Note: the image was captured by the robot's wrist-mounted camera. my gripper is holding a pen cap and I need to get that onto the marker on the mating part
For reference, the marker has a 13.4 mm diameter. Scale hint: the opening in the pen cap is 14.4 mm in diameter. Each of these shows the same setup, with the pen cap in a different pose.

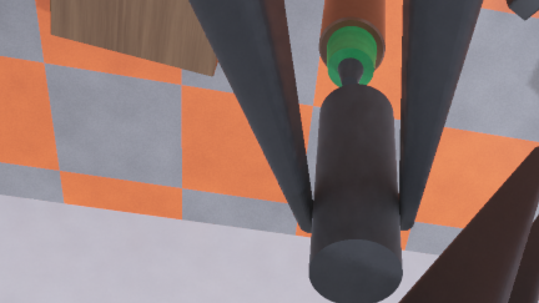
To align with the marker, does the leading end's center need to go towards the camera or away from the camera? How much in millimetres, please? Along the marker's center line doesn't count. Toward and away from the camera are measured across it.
1 mm away
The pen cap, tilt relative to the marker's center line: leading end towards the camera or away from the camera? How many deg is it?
0°
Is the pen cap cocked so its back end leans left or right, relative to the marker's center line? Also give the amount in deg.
1° right

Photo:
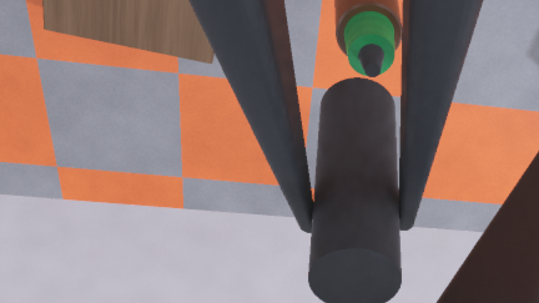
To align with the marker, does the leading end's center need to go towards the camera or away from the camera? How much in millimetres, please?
1 mm away
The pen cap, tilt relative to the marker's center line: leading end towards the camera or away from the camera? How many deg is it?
2° towards
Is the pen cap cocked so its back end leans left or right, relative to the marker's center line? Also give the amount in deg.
3° left

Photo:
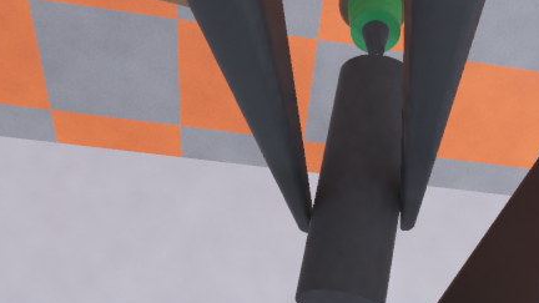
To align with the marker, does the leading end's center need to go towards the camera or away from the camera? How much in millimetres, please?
3 mm away
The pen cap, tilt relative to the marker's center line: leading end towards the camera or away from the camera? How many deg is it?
16° towards
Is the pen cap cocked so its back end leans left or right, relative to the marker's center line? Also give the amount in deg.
10° left

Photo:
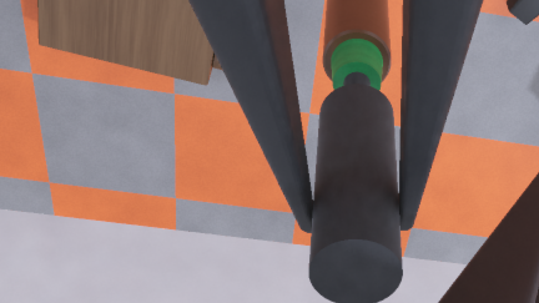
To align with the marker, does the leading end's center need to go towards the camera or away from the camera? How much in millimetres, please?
0 mm
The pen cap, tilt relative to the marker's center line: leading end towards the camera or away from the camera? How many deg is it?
0°
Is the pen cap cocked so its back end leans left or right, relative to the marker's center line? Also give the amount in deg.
0°

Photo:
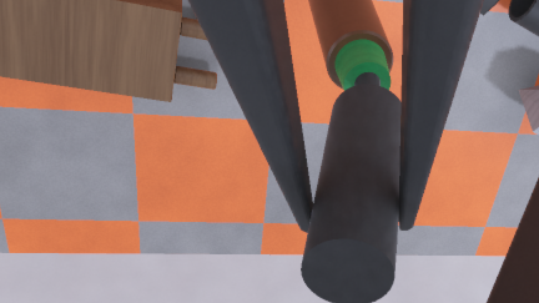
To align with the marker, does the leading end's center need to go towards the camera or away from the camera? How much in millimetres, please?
1 mm away
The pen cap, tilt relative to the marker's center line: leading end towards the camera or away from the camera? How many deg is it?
4° away
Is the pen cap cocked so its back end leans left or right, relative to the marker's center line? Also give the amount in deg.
14° left

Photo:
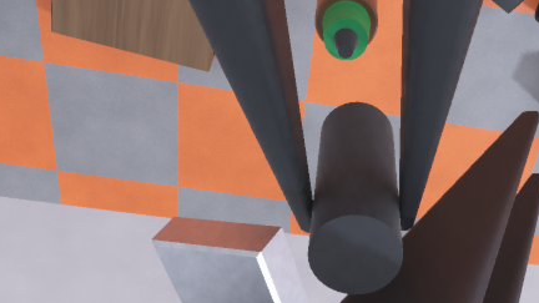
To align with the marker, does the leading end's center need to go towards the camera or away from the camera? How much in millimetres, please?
7 mm towards
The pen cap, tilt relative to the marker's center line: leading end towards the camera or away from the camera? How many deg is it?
7° away
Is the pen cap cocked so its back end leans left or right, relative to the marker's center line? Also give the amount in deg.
0°

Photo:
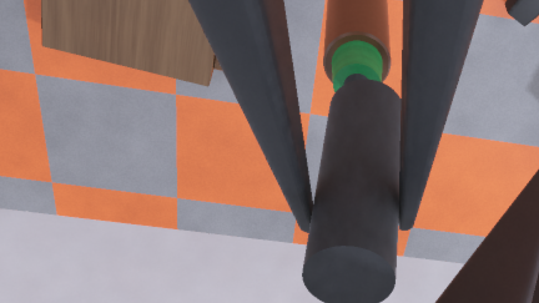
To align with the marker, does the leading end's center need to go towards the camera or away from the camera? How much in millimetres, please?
3 mm away
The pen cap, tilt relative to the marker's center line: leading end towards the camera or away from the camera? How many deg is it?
3° towards
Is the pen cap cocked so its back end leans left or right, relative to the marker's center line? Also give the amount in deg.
4° left

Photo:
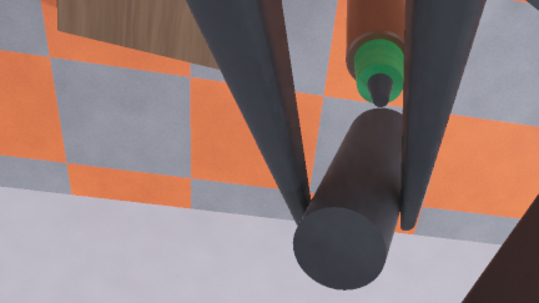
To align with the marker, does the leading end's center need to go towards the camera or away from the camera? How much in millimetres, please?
3 mm towards
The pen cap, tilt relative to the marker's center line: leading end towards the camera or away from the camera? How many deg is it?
16° away
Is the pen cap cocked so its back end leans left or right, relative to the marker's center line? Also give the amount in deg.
9° left
